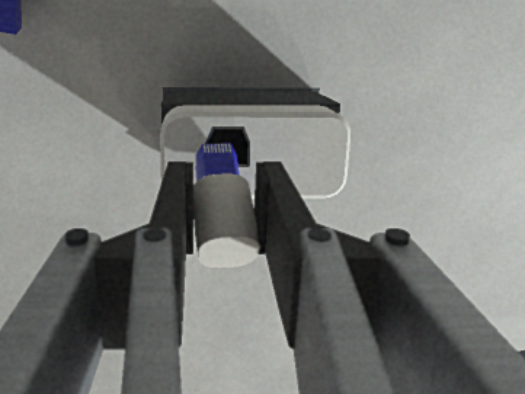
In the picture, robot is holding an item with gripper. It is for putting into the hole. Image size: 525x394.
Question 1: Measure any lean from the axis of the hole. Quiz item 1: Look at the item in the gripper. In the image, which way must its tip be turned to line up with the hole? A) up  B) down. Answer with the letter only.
B
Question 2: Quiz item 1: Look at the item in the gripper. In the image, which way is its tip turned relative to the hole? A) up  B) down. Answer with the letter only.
A
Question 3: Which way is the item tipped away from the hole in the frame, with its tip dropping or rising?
rising
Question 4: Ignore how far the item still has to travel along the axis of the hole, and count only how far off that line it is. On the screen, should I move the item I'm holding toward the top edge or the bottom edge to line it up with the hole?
top
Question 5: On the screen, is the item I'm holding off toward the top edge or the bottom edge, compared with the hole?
bottom
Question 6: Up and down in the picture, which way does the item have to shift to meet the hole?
Up
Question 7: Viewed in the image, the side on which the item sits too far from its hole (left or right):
Left
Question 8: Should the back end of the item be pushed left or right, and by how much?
Left, 4°
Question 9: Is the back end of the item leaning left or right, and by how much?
Right, 4°
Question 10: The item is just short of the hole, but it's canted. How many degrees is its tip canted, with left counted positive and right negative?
+4°
